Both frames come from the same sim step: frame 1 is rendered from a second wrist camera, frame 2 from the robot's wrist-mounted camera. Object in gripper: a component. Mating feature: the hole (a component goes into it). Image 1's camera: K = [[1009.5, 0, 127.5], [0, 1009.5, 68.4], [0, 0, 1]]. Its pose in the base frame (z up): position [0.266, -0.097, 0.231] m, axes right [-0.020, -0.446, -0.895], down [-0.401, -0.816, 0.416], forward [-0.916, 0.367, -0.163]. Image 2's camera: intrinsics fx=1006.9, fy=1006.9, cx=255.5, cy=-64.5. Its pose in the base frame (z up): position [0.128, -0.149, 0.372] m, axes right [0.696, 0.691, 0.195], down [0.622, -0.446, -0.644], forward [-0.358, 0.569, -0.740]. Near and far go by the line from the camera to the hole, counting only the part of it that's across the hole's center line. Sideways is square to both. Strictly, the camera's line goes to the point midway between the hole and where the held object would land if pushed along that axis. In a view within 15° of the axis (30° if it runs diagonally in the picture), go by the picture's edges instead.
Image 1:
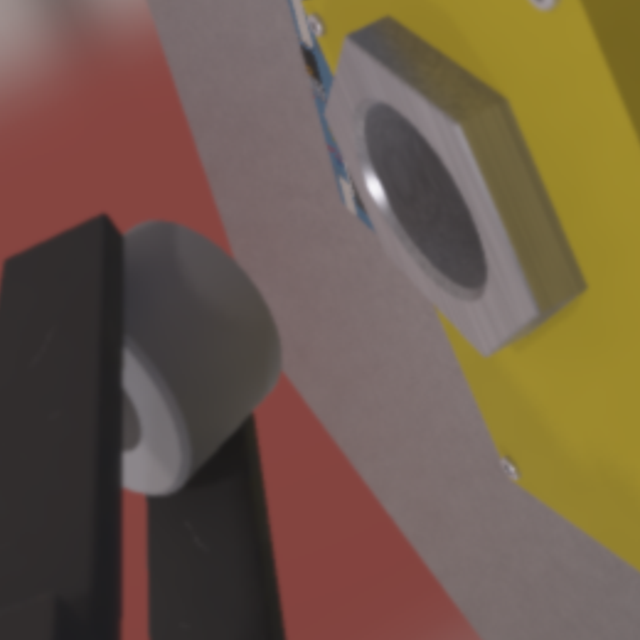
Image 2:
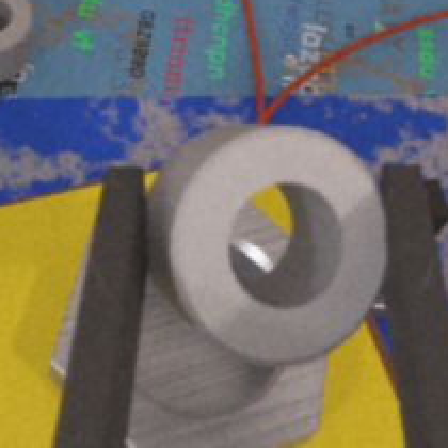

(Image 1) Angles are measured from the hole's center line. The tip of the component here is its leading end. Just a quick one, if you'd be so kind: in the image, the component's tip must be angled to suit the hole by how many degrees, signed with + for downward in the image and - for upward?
+11°
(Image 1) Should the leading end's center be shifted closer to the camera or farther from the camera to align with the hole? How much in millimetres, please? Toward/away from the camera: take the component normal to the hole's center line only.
0.0 mm
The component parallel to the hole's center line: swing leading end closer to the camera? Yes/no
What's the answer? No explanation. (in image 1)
Yes
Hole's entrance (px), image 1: (414, 199)
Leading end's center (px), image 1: (194, 313)
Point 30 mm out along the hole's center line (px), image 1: (264, 276)
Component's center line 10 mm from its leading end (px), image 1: (155, 346)
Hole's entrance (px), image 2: (202, 317)
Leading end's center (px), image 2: (241, 226)
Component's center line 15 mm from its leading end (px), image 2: (267, 237)
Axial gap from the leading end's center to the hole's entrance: 43.5 mm
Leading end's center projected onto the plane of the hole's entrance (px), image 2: (201, 317)
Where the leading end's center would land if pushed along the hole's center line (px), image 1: (414, 199)
